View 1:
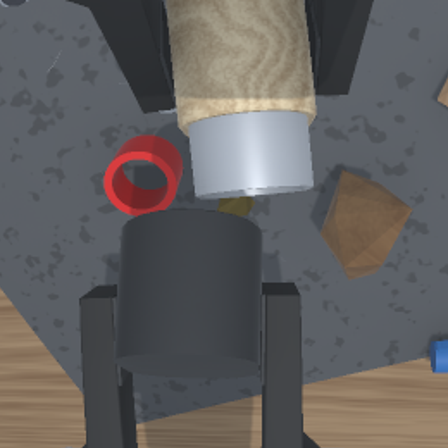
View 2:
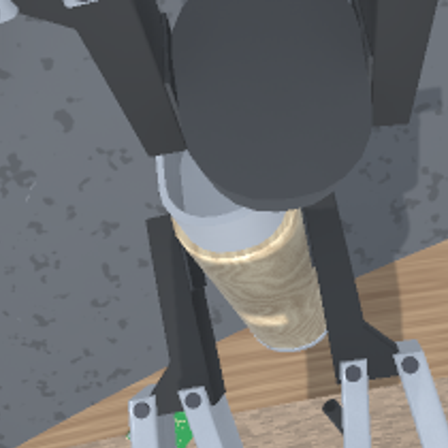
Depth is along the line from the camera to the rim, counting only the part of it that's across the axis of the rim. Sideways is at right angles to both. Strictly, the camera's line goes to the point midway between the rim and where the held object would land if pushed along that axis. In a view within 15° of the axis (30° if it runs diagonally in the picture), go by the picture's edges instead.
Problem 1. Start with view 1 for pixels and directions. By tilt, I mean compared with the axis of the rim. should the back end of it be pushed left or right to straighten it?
right
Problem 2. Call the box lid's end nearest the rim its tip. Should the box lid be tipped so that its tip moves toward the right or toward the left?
Its tip should move toward the left.
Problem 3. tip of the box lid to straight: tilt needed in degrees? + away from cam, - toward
-22°
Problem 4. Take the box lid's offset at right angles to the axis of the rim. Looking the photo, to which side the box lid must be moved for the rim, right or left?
Right
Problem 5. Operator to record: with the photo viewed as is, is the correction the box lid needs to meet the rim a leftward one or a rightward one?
Rightward
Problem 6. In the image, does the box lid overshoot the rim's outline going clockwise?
Yes.
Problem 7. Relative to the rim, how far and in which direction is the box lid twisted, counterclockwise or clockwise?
It's twisted 2° clockwise.
